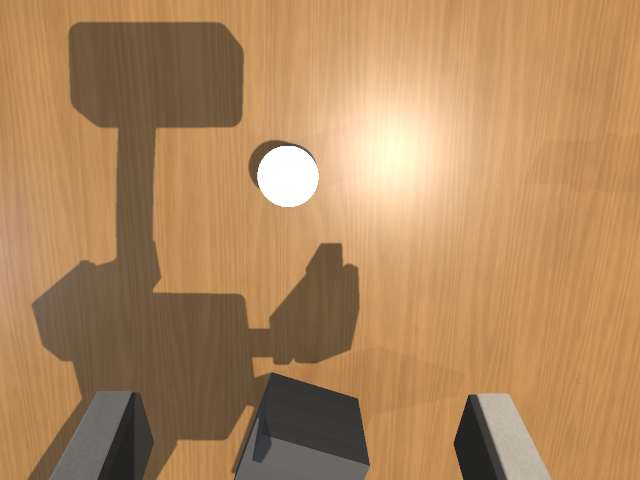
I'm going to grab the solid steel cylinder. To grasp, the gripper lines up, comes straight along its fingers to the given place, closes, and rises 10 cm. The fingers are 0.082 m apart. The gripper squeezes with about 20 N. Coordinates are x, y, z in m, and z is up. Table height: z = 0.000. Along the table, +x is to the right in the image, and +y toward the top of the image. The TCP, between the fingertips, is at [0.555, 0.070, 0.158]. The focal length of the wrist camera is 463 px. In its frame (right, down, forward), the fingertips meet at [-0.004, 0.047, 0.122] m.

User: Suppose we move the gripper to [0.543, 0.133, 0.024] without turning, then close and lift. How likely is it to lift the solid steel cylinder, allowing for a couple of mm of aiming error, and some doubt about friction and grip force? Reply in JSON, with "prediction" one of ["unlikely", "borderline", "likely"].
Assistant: {"prediction": "likely"}

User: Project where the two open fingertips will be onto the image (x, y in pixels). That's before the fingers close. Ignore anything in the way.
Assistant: [203, 148] and [363, 152]
